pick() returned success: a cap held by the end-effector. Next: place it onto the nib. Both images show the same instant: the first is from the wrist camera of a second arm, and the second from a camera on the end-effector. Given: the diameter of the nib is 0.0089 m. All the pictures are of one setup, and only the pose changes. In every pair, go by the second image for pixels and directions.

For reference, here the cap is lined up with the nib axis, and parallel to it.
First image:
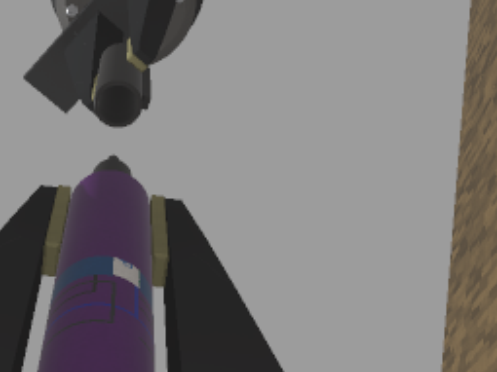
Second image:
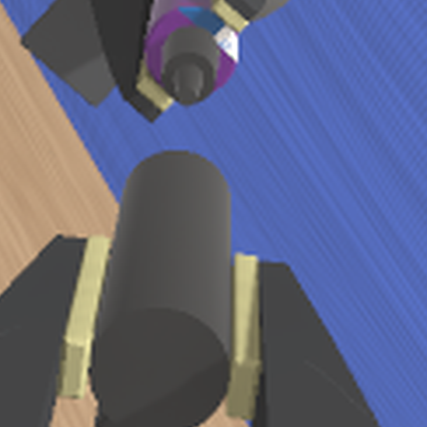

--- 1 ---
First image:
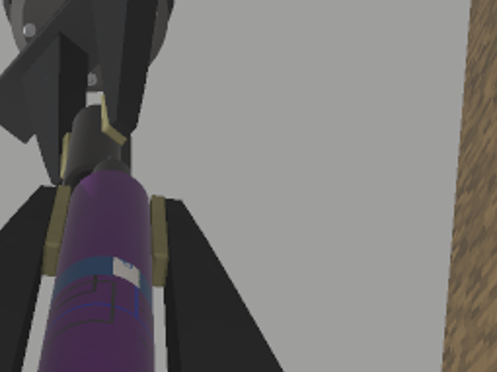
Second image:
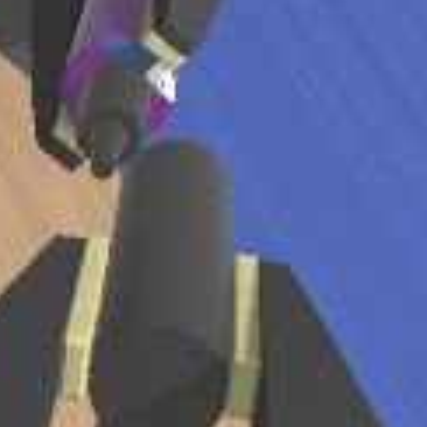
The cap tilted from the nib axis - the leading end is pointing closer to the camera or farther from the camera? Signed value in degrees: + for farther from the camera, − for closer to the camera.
1
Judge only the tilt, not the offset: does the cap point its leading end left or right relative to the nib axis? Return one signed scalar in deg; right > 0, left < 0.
0
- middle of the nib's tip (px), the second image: (102, 169)

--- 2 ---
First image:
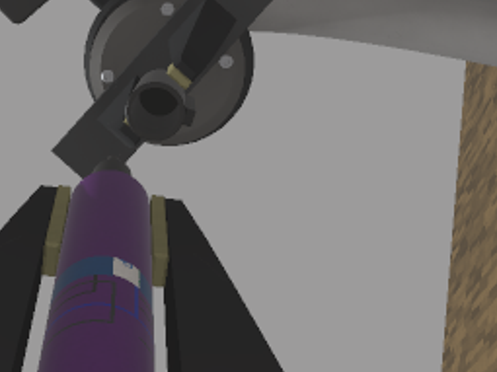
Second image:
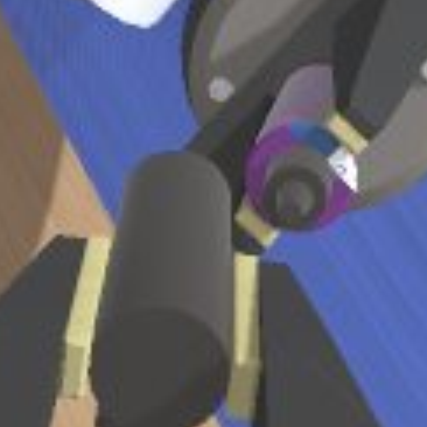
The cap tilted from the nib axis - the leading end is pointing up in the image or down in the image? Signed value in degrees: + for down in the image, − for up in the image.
-10
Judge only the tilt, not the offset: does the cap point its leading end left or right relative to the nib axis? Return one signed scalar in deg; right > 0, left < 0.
-5
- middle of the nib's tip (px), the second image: (290, 213)

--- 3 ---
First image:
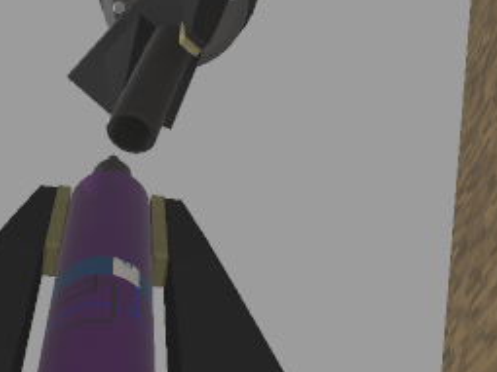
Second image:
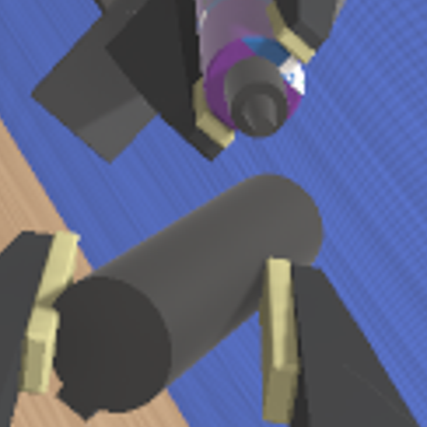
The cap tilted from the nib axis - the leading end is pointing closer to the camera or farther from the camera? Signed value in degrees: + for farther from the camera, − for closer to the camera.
8
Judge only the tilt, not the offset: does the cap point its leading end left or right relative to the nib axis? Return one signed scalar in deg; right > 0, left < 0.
22
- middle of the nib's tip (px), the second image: (263, 127)
